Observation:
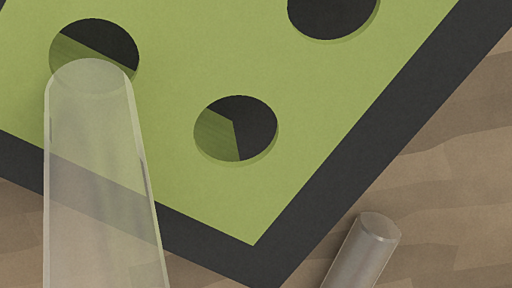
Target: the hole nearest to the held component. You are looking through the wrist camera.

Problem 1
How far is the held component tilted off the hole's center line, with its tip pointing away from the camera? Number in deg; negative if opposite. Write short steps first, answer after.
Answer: Tip at (89, 95)
50 mm back along its center line: (103, 257)
If it were straight, that would be at (72, 260)
The difference has a component of 4.6 px closer to the camera
At about 5.12 px/mm, that's 4.6 / 5.12 = 0.9 mm
Its tail end leans asin(0.9 / 50) = 1° that way, so its tip points farther from the camera
=> 1
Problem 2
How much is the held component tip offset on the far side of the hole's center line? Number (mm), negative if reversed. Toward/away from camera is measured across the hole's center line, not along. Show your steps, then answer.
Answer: Tip at (89, 95), hole at (94, 60)
Gap along the axis ≈ 7.0 mm
Pushed straight in, it lands at (90, 79)
Its miss has a component of 19.3 px farther from the camera
Scale that way ≈ 4.28 px/mm
Offset = 19.3 / 4.28 = 4.5 mm
=> 4.5
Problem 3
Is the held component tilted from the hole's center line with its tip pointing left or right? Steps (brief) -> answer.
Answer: Tip at (89, 95)
50 mm back along its center line: (103, 257)
If it were straight, that would be at (72, 260)
The difference has a component of 30.1 px right
At about 6.71 px/mm, that's 30.1 / 6.71 = 4.5 mm
Its tail end leans asin(4.5 / 50) = 5° that way, so its tip points left
=> Left
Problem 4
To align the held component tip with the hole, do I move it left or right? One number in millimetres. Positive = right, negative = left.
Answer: 0.3
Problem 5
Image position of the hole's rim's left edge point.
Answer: (48, 55)
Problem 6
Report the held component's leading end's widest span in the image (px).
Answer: 80
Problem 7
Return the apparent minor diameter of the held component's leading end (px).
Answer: 69
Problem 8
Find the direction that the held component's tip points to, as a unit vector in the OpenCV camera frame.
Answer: [-0.12, -0.53, 0.84]
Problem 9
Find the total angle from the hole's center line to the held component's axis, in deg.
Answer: 5
